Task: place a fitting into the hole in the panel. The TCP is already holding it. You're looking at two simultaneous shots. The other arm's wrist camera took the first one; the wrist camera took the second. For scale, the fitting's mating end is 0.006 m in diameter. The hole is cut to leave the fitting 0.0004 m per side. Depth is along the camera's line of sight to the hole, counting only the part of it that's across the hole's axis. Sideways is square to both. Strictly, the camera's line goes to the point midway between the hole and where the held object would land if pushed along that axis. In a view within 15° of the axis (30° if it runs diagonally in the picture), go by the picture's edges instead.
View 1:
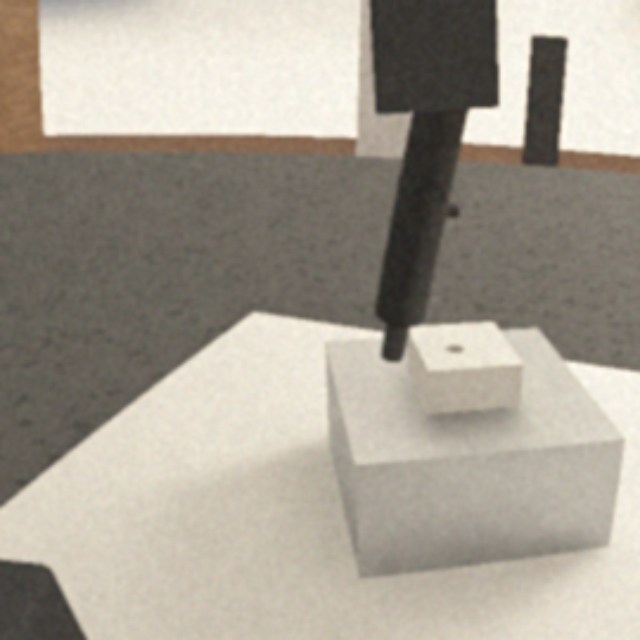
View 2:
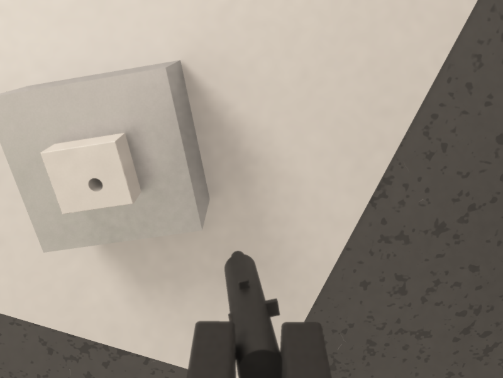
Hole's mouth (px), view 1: (454, 348)
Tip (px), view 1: (391, 356)
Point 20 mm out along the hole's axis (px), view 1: (457, 292)
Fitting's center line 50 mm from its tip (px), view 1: (429, 163)
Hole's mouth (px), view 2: (95, 184)
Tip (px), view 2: (237, 257)
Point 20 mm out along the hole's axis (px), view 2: (78, 201)
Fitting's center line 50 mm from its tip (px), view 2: (250, 319)
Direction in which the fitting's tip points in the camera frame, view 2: [-0.10, -0.23, 0.97]
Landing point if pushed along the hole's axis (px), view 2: (239, 226)
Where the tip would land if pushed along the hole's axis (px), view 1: (391, 457)

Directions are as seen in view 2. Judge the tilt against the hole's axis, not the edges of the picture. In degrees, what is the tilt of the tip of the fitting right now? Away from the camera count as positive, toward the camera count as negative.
+11°

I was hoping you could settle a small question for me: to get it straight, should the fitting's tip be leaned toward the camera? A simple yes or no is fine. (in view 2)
Yes

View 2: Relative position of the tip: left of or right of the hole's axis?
Right

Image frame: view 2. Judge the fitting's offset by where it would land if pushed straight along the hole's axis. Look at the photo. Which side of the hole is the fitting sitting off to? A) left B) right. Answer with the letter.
B

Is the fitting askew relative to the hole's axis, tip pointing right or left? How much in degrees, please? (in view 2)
Left, 2°
